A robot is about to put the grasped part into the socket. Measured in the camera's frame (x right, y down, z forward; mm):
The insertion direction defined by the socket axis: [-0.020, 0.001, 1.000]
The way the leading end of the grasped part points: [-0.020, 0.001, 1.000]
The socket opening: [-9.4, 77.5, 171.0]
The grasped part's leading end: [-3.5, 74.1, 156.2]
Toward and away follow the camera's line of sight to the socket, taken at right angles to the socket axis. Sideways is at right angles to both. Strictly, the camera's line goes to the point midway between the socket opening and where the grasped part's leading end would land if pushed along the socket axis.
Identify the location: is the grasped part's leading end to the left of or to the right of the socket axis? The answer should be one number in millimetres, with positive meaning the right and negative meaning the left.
5
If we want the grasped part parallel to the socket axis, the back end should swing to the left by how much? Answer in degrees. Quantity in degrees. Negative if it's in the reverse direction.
0
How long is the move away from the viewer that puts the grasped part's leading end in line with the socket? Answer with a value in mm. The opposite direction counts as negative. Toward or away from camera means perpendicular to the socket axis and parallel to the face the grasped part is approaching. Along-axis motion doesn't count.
4
